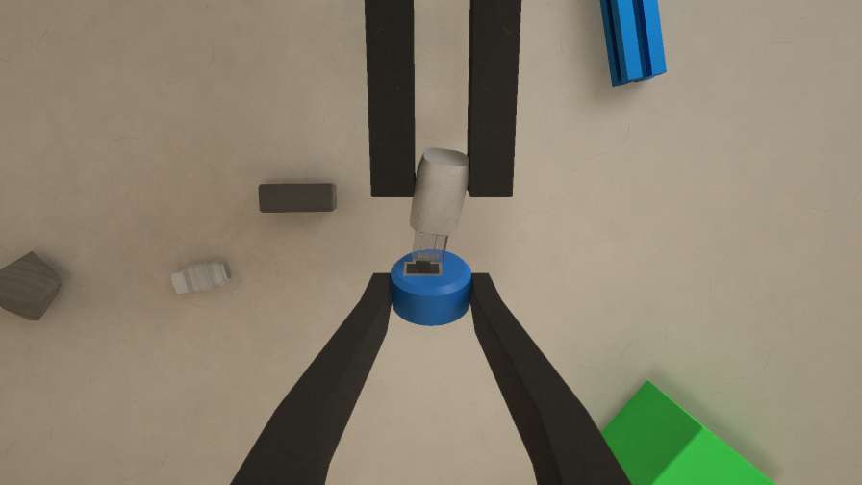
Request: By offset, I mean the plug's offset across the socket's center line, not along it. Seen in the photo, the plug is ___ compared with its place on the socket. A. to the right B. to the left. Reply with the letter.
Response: A

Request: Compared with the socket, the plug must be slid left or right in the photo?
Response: Left

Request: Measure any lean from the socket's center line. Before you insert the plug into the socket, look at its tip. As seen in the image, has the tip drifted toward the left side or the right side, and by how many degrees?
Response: The left side, 9 degrees

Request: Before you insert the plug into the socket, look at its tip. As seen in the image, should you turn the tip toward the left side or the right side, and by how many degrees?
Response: The right side, 9 degrees

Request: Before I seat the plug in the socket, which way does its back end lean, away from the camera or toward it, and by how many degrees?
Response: Toward the camera, by 7 degrees.

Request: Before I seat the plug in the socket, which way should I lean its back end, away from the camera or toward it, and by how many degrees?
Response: Away from the camera, by 7 degrees.

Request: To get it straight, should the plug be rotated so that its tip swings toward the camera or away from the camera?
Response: Toward the camera
